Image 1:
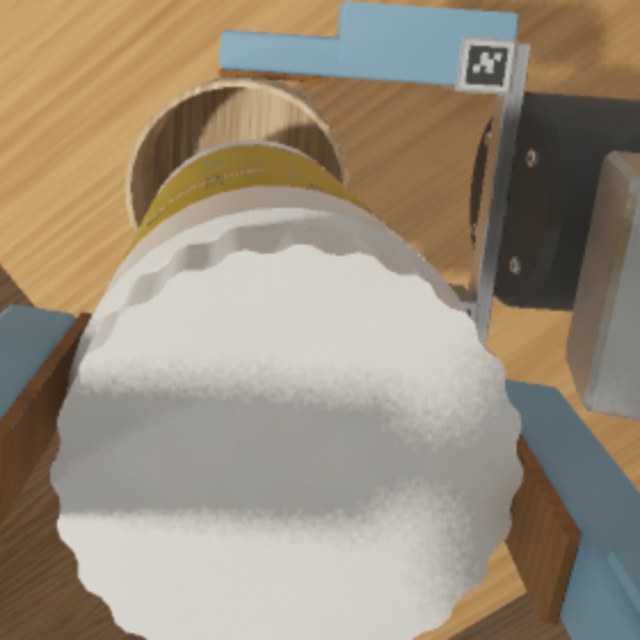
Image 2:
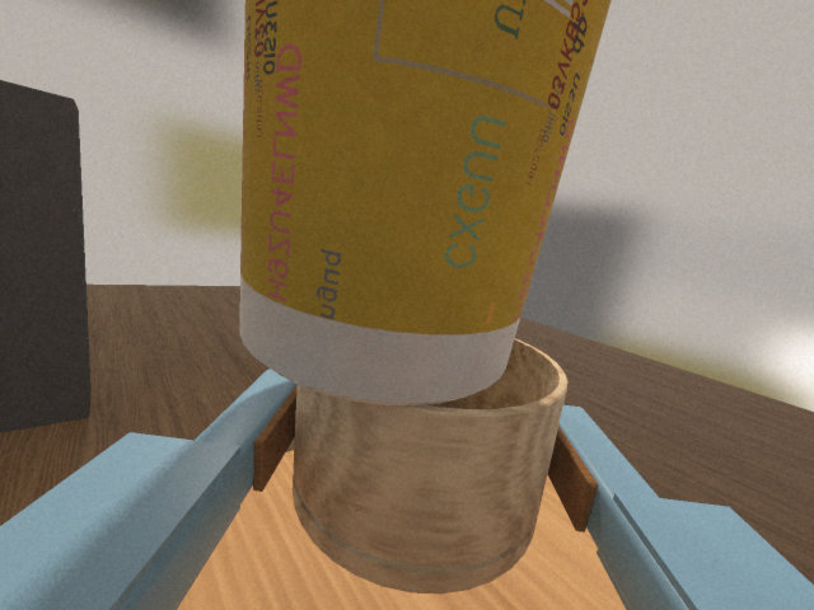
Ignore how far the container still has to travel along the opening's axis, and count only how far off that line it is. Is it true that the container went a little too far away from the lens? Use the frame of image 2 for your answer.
No
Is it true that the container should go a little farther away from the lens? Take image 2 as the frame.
Yes
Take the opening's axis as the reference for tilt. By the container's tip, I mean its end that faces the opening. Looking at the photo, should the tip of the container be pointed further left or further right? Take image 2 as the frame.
It should be pointed further right.
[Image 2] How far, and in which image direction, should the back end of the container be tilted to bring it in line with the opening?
3° to the left
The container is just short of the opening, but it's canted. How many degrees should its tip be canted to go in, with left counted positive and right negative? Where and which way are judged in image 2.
-3°
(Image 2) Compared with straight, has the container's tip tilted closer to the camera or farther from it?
Farther from the camera.
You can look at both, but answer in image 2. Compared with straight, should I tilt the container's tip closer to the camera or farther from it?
Closer to the camera.
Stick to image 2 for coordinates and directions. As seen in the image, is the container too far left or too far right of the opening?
Too far left
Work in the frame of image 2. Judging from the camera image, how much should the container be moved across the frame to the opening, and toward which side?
14 mm toward the right
